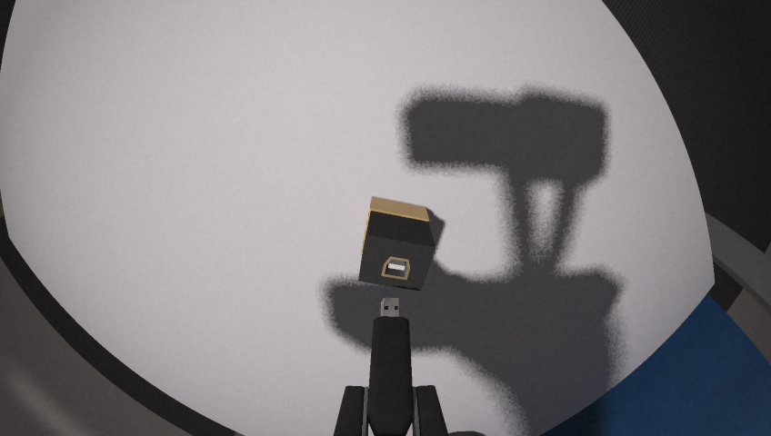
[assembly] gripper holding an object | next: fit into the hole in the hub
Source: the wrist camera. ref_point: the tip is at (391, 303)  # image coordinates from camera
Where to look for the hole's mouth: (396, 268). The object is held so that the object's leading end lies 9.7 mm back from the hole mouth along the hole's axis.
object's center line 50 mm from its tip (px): (390, 426)
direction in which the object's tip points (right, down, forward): [0.02, -0.46, 0.89]
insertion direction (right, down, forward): [0.01, -0.42, 0.91]
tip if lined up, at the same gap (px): (397, 283)
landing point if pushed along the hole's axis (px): (391, 288)
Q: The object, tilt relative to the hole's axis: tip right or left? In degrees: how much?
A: right, 1°
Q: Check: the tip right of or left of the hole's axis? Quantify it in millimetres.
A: left, 3 mm
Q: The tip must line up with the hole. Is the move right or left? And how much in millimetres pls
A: right, 3 mm
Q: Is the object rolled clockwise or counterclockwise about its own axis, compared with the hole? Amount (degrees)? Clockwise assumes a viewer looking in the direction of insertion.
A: counterclockwise, 12°
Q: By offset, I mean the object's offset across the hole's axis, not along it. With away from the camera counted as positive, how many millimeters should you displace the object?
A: -10 mm
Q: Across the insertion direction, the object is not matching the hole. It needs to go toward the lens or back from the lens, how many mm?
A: Toward the lens, 10 mm.
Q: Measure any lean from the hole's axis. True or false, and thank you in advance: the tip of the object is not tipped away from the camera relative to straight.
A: True
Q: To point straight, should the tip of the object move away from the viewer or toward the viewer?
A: away
